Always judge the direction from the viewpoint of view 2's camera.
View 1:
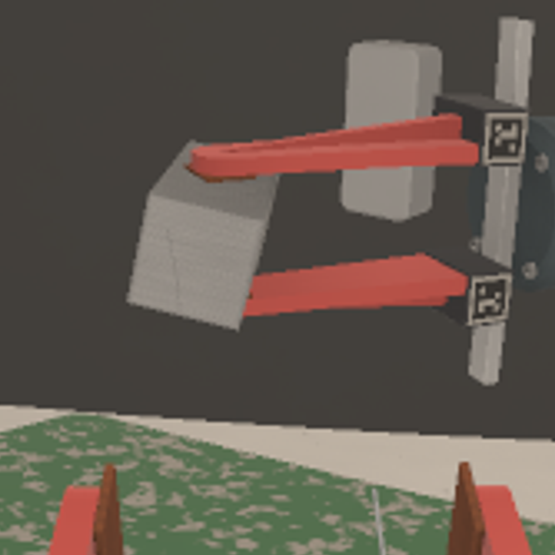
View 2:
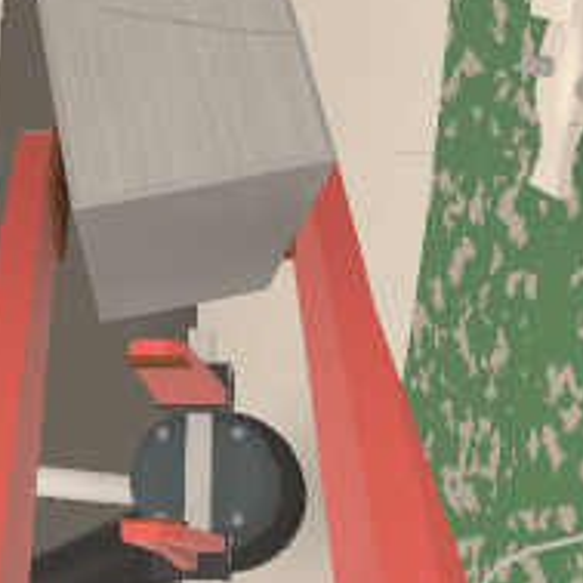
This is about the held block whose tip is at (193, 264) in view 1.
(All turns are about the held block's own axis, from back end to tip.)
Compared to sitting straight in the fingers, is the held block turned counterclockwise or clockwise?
Counterclockwise
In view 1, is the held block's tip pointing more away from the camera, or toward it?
Toward
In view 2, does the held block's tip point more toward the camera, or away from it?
Away
